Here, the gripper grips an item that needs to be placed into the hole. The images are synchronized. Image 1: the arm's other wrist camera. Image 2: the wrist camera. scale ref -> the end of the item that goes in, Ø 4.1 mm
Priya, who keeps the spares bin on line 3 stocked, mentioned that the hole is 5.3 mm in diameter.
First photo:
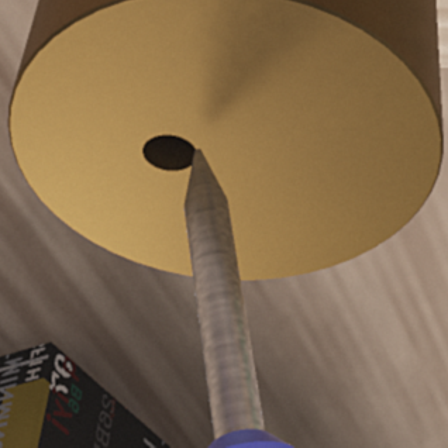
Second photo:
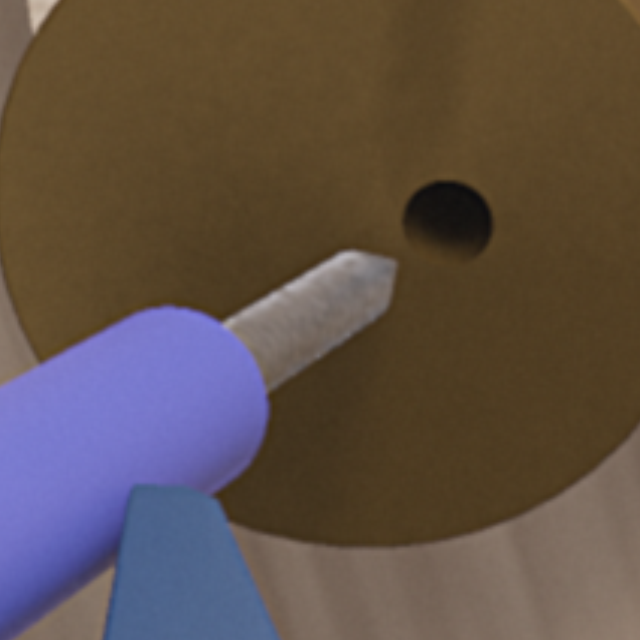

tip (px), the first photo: (198, 150)
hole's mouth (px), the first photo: (169, 153)
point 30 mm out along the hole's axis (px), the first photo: (126, 432)
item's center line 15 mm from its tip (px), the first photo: (218, 287)
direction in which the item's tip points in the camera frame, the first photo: [-0.20, -0.76, 0.62]
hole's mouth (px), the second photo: (447, 223)
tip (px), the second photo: (391, 265)
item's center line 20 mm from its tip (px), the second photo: (265, 345)
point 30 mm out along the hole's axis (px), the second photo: (385, 423)
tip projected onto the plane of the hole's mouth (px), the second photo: (394, 256)
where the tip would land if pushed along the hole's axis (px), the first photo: (199, 138)
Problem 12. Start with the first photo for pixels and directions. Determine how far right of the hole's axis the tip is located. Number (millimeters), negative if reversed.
2.6
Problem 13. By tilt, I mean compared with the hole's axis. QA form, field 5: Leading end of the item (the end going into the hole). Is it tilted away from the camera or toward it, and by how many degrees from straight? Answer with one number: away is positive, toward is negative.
-5°
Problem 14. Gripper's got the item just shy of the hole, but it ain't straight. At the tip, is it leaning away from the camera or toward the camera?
Toward
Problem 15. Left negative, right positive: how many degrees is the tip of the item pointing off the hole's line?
-13°
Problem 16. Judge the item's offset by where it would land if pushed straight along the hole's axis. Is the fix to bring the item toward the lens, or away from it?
Away from the lens, 2.7 mm.
